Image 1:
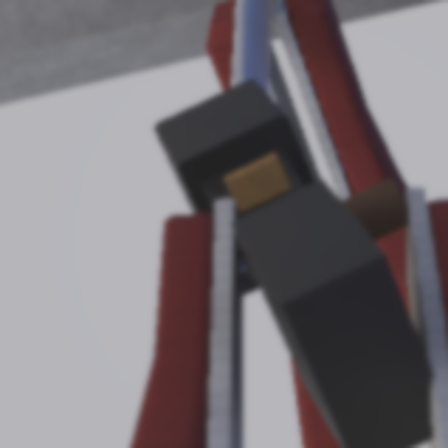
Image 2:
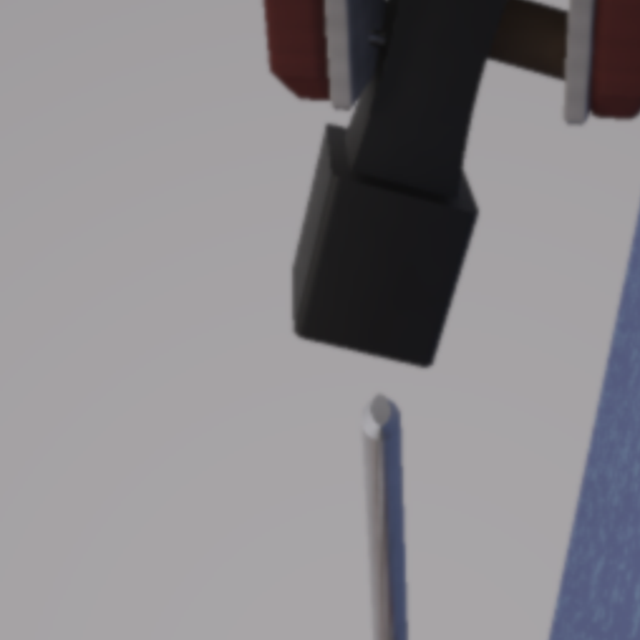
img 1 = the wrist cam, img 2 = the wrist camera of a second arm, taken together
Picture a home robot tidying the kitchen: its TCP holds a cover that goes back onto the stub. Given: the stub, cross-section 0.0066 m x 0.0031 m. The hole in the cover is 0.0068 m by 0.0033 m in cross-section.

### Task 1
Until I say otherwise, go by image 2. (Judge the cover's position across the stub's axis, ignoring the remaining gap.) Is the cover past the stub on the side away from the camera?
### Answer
Yes

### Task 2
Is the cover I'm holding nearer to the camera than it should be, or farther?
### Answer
It's farther than it should be.

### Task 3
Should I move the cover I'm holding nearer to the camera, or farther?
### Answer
I should move it nearer.

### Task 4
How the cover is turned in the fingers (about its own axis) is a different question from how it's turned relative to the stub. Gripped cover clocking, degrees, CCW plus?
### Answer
+18°

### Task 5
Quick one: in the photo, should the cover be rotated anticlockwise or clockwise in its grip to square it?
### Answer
It should be rotated clockwise in its grip.

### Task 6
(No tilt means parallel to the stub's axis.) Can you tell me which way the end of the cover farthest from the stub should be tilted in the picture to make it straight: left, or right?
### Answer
Left

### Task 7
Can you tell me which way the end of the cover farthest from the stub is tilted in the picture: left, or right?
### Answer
Right

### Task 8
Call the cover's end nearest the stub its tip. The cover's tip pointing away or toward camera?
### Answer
toward

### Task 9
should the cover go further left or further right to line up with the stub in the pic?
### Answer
further right
